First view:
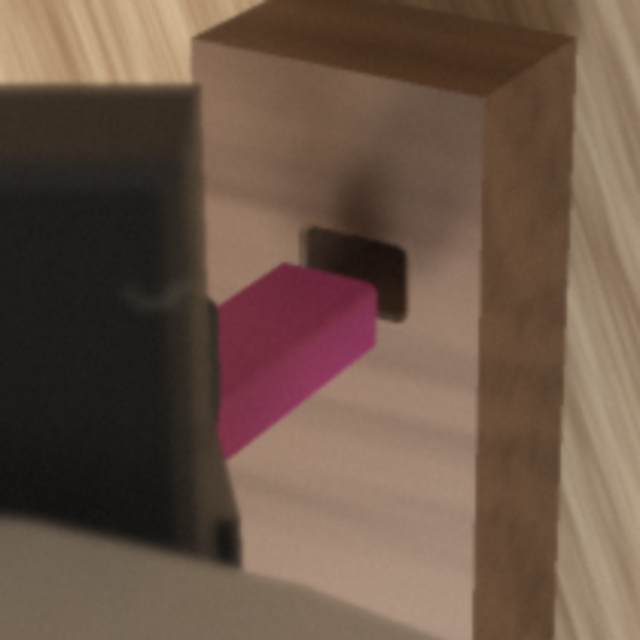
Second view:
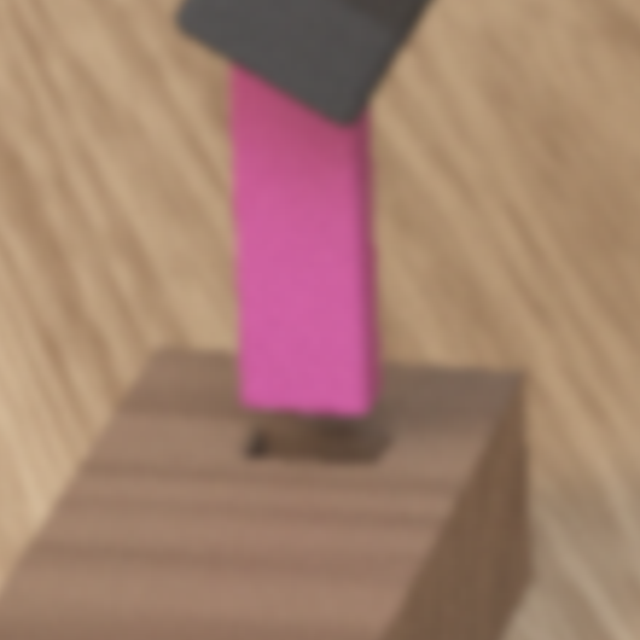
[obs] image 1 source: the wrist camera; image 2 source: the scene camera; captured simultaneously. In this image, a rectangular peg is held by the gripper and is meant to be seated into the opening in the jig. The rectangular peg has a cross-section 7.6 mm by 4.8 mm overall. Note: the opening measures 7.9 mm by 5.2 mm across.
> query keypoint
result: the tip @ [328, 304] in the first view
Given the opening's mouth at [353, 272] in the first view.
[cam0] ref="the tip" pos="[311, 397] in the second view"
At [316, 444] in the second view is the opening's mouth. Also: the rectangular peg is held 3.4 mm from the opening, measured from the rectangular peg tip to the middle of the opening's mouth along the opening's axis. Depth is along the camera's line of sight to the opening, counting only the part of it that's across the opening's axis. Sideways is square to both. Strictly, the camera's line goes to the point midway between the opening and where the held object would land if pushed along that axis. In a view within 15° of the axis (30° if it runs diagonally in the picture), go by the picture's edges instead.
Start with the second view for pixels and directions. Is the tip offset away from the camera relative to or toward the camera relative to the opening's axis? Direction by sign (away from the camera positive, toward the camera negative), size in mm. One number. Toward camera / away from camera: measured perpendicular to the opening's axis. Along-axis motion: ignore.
-1.0

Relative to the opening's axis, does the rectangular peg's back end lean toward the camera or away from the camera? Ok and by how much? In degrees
0°
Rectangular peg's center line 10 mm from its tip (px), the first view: [246, 363]
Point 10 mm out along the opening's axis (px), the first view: [273, 330]
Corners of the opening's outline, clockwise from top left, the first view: [303, 225], [404, 250], [404, 320], [304, 294]
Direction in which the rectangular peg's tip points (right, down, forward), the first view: [0.50, -0.33, 0.80]
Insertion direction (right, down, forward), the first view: [0.50, -0.34, 0.80]
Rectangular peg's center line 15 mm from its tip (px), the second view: [302, 158]
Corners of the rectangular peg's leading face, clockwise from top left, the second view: [256, 378], [383, 387], [367, 416], [239, 406]
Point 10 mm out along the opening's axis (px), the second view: [310, 286]
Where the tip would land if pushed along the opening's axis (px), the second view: [313, 450]
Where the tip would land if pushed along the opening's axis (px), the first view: [353, 285]
